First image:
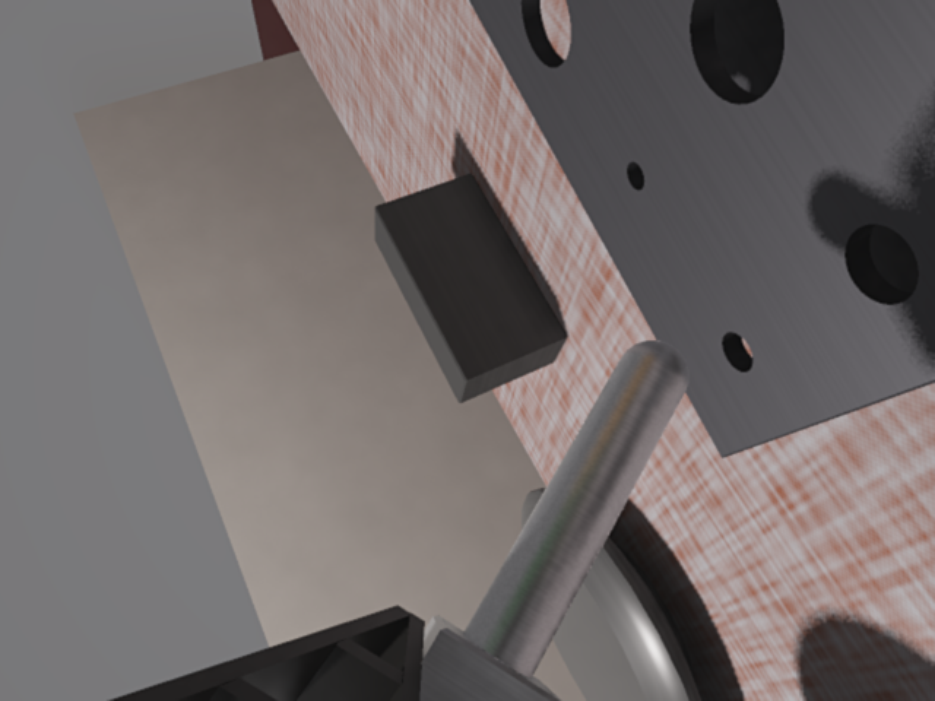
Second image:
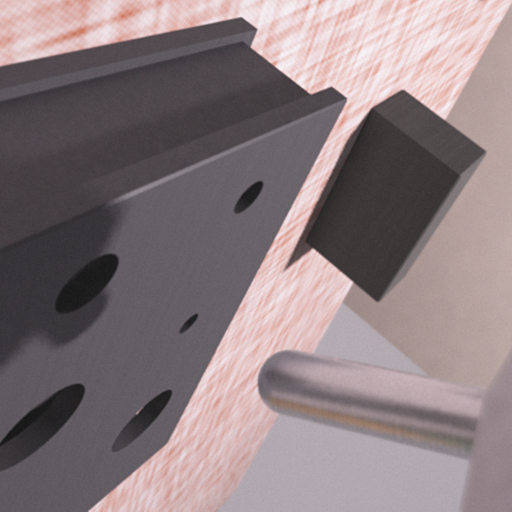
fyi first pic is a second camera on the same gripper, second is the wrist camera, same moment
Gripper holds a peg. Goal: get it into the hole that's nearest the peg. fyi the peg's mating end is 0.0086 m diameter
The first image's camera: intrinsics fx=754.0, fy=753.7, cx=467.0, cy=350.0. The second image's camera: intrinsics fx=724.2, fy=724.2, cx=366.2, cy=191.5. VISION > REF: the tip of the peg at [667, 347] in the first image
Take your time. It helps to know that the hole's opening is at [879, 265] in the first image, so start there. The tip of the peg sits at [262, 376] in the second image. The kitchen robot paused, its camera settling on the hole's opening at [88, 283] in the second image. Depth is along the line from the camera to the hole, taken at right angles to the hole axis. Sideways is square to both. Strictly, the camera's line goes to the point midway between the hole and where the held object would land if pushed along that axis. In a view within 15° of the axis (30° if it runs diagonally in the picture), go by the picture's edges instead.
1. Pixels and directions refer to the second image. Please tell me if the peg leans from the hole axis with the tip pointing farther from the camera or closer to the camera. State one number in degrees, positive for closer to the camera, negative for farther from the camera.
-24
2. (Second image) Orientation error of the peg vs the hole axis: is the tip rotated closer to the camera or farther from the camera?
Farther
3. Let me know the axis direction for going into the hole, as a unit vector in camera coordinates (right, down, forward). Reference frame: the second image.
[-0.76, -0.61, 0.21]
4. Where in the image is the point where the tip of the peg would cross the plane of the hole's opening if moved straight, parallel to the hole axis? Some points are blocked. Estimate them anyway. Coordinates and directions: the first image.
[816, 279]
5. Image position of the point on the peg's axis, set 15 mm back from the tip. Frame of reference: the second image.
[363, 398]
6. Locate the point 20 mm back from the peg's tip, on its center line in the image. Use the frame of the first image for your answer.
[589, 488]
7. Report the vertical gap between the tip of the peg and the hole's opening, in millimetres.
23.8
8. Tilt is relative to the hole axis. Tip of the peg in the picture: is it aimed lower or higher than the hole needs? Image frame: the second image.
lower
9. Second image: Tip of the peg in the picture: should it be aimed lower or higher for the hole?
higher
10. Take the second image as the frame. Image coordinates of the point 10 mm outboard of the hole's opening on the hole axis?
[142, 334]
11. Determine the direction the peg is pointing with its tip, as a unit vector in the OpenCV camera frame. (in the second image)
[-0.91, -0.09, 0.40]
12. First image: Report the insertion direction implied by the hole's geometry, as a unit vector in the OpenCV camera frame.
[0.89, -0.37, 0.27]
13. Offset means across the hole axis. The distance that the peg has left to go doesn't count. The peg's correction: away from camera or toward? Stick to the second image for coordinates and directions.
Toward the camera.
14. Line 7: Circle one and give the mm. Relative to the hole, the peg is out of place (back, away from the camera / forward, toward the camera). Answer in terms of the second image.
Back, away from the camera, 8.3 mm
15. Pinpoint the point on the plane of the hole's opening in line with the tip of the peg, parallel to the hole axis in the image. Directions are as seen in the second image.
[140, 265]
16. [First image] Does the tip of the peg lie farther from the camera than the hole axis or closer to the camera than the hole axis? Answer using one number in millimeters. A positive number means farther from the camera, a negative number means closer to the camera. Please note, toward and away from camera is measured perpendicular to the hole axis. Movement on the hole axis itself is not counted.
10.3
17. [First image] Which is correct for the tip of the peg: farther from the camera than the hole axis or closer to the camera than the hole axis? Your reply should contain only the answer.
Farther
